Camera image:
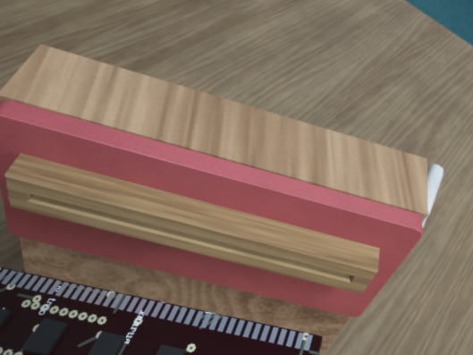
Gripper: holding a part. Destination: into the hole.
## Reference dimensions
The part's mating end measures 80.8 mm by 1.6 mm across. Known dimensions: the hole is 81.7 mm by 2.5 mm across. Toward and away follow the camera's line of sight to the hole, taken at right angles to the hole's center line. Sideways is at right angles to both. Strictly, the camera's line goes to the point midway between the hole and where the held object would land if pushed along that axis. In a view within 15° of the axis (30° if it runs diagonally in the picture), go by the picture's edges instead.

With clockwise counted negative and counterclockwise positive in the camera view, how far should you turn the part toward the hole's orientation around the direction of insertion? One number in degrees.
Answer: -17°
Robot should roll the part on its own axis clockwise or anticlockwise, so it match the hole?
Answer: clockwise
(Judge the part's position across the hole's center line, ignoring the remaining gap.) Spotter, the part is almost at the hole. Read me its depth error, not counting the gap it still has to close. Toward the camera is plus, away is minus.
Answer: -5 mm
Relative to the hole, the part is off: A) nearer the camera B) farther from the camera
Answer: B
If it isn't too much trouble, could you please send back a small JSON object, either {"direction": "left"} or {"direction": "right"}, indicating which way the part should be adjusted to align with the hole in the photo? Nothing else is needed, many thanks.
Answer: {"direction": "right"}
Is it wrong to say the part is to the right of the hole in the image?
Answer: Yes
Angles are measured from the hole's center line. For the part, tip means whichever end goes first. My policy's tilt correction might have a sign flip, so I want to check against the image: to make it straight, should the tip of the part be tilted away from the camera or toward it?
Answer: The tip should be tilted toward the camera.
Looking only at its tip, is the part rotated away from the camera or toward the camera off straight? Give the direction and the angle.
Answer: Away from the camera, 3°
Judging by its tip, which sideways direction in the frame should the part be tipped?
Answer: Left
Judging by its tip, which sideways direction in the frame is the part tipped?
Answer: Right
